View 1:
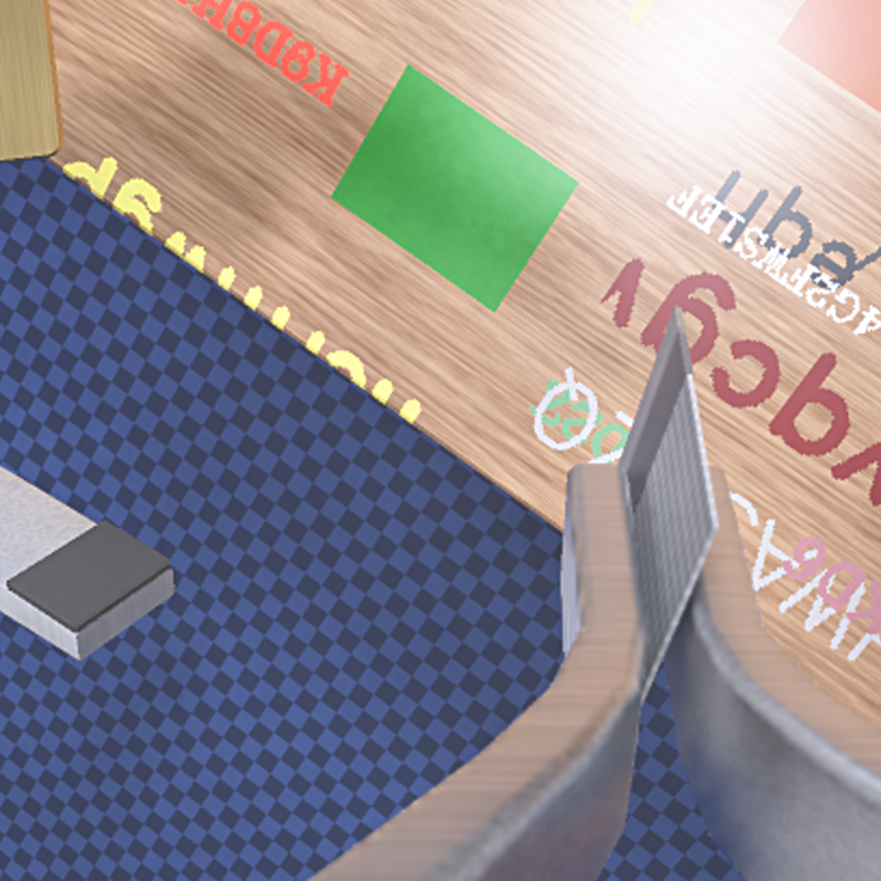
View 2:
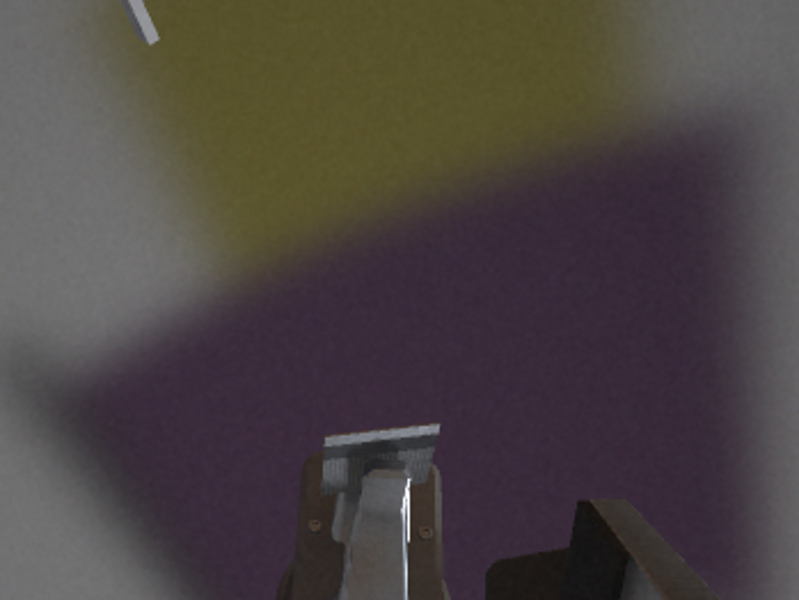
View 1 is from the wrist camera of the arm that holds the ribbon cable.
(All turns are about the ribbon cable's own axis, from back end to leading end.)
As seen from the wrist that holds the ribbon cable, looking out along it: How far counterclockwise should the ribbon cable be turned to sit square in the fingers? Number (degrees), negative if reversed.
12

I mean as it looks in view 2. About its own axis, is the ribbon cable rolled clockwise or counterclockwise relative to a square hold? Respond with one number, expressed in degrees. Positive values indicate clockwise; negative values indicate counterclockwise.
-12

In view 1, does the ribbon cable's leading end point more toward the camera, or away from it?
away
